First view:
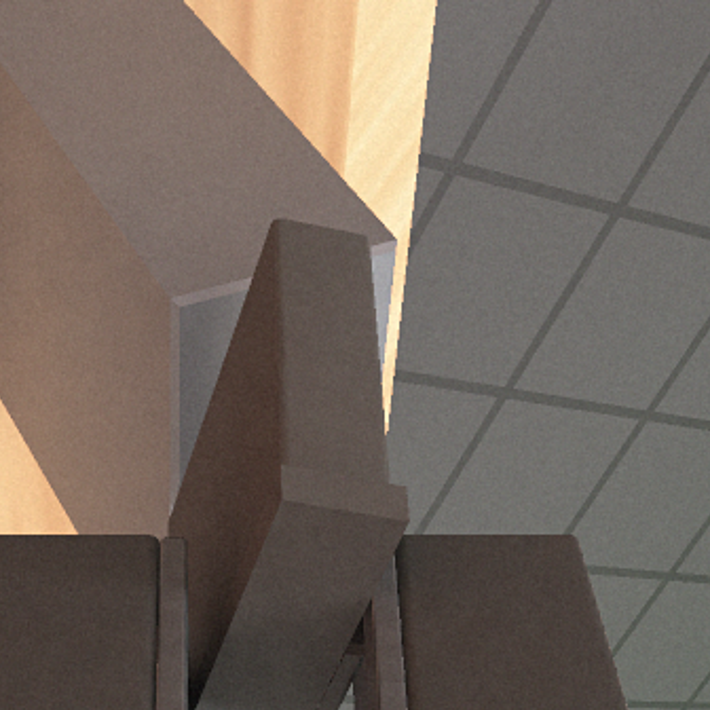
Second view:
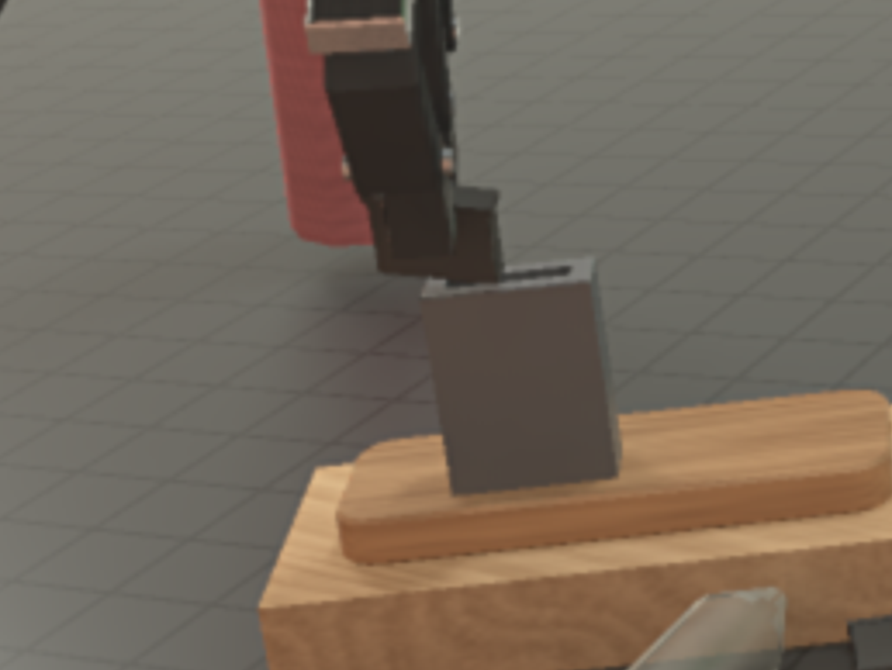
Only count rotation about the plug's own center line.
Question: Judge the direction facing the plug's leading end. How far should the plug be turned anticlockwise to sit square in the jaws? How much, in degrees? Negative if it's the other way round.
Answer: -14
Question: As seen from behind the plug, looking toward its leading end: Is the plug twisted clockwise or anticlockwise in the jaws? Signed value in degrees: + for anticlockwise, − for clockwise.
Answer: -14
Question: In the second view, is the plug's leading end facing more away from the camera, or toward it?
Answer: away
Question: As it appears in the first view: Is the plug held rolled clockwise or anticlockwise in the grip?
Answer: clockwise
